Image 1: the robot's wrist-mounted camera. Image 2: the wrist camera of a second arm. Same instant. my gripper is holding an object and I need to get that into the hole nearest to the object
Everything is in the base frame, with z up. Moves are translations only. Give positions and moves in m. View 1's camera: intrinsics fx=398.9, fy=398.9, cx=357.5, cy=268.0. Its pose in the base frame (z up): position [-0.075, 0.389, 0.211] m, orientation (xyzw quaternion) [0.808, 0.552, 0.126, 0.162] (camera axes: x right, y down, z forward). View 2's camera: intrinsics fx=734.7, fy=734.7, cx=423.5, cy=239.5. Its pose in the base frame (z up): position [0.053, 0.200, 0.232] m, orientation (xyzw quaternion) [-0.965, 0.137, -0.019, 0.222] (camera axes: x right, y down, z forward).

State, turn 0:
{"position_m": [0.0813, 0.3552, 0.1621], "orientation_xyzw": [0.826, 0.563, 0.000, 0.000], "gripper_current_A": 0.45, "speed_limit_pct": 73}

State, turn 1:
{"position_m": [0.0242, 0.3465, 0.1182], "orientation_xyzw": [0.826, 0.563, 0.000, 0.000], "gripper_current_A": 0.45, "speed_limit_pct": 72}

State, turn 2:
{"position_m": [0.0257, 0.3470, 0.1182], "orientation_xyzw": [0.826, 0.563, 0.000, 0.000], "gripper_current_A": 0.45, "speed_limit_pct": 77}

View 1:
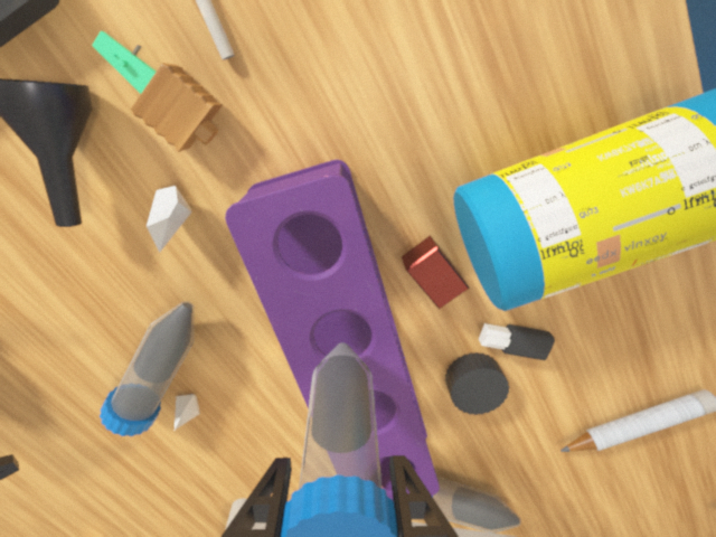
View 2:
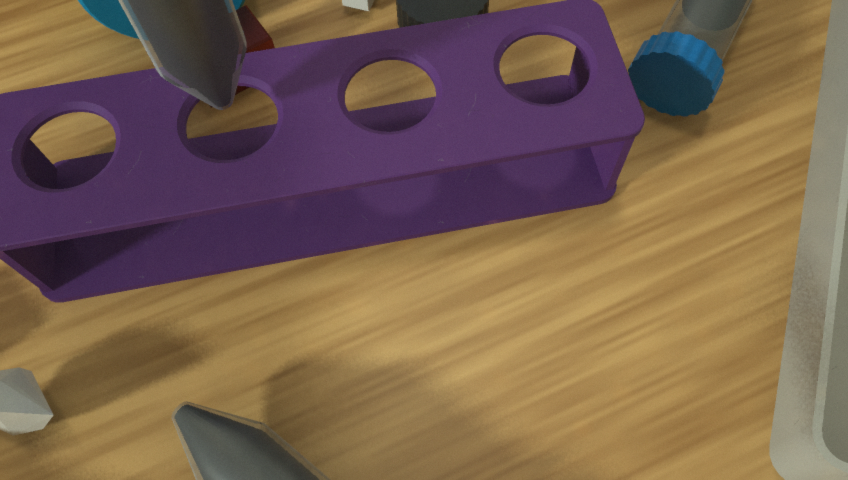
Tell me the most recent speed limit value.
77%
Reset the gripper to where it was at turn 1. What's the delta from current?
[-0.0015, -0.0005, 0.0000]
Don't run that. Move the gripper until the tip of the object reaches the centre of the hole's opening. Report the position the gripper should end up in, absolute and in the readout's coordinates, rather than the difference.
[0.0257, 0.3470, 0.1097]
